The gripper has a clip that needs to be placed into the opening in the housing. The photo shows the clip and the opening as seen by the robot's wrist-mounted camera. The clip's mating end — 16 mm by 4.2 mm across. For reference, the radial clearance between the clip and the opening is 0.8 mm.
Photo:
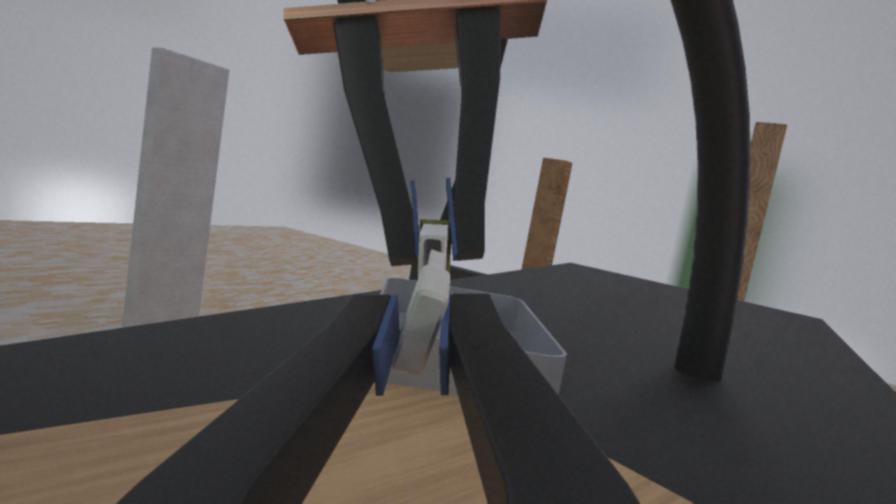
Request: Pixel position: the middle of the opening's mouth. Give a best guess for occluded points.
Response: (431, 266)

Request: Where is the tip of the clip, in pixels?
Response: (430, 274)

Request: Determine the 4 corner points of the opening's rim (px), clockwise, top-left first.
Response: (423, 238), (441, 239), (439, 293), (421, 292)

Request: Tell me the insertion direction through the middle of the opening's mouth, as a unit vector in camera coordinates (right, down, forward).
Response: [0.03, -0.18, 0.98]

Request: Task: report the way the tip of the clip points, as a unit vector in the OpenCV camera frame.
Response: [0.04, -0.27, 0.96]

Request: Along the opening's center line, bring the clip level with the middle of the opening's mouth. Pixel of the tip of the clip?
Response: (433, 261)

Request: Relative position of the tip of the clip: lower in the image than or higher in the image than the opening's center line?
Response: higher

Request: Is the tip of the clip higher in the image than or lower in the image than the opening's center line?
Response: higher

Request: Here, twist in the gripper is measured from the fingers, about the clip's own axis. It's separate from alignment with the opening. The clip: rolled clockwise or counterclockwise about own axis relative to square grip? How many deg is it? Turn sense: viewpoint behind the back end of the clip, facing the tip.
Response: clockwise, 20.5 degrees

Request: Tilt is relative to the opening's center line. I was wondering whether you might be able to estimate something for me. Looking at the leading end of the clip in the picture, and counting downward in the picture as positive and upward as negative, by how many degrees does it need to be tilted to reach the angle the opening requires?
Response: +5.2°

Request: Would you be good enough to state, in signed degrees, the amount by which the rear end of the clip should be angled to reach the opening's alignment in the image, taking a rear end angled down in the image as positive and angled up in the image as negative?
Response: -5.2°

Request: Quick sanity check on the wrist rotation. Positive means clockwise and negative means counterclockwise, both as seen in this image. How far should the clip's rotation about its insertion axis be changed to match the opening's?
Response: -16.5°

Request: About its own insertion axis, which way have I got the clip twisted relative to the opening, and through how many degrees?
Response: Clockwise, through 16.5 degrees.

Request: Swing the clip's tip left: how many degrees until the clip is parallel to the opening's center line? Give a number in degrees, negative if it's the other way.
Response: +0.7

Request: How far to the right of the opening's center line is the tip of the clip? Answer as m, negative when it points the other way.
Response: +0.0005

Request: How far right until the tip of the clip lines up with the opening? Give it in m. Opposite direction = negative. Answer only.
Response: -0.0005
